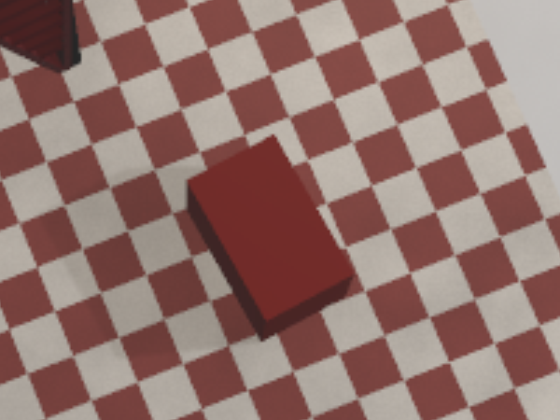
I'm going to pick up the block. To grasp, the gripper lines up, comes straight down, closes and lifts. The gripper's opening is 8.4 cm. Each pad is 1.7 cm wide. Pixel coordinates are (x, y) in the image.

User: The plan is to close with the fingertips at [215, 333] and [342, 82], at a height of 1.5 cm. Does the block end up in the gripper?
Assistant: Yes
